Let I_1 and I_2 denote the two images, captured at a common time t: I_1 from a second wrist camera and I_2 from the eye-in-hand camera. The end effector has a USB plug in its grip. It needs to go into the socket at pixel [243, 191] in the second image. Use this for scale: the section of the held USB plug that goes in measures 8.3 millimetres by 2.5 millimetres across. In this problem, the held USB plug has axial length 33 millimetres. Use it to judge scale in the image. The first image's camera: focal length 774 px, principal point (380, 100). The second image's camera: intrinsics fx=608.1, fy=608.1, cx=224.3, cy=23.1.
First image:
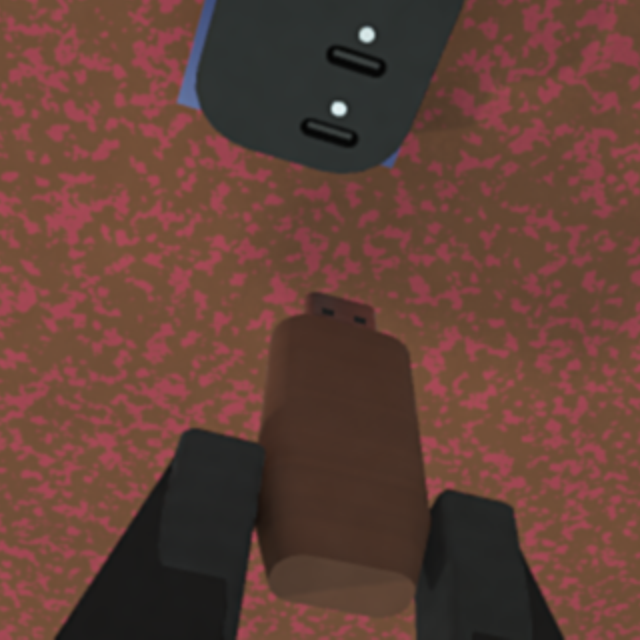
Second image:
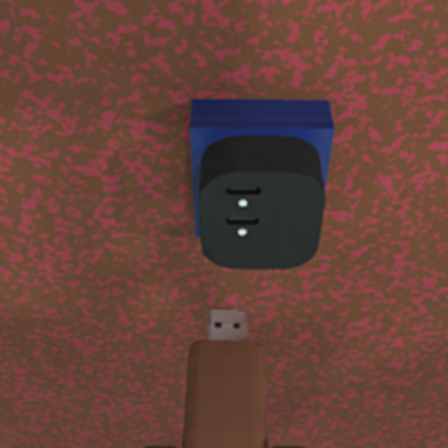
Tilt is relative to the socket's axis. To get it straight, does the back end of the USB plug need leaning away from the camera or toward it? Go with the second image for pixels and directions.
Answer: Toward the camera

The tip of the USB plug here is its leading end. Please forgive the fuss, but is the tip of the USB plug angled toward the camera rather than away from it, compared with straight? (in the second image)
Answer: Yes

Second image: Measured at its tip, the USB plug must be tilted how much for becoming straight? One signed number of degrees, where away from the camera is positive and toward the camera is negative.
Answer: +3.7°

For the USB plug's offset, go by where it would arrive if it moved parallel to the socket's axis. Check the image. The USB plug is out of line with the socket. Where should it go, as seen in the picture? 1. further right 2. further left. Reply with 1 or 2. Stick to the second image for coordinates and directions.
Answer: 1

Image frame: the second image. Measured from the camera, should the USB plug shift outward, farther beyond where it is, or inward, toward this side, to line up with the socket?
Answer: Outward
